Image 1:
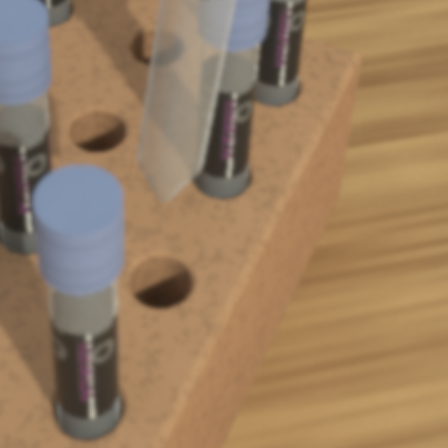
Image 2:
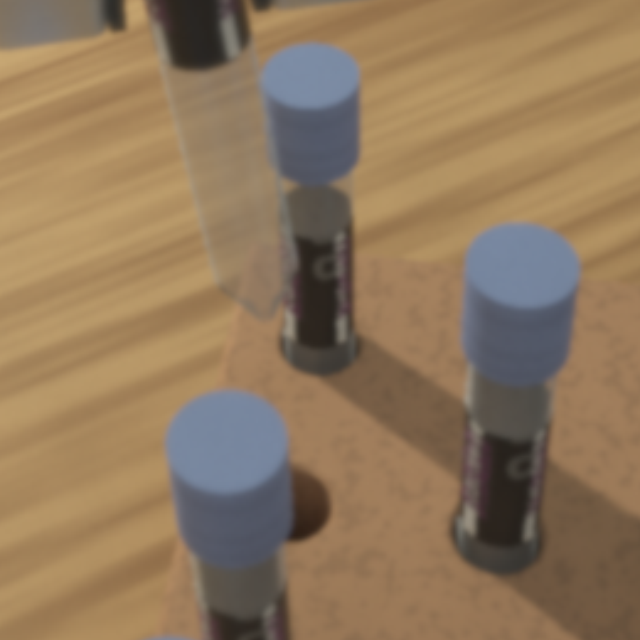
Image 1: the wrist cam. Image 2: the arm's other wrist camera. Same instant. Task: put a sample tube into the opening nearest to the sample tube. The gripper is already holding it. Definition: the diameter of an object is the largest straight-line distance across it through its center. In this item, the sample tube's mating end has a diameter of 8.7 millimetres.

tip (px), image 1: [163, 196]
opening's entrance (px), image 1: [161, 279]
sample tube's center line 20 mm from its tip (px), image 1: [181, 92]
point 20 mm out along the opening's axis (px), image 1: [162, 195]
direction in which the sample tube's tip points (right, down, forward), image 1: [-0.15, 0.76, 0.63]
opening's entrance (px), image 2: [289, 502]
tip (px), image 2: [265, 313]
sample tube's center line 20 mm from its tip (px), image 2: [236, 186]
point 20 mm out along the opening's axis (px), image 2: [283, 395]
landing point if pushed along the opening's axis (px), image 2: [275, 461]
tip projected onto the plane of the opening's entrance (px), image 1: [161, 311]
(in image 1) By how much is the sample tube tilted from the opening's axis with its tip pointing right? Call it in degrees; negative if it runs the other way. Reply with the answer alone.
-6
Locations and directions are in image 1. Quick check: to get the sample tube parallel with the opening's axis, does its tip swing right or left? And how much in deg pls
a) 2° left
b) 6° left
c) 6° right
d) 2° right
c
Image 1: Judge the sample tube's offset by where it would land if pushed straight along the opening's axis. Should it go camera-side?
No.
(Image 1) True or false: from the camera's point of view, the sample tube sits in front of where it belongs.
True
